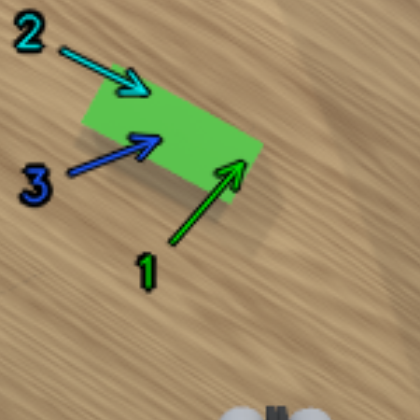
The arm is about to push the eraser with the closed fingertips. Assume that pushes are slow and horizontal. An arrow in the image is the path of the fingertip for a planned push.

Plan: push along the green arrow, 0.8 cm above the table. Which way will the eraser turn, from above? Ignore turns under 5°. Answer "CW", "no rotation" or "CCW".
CCW
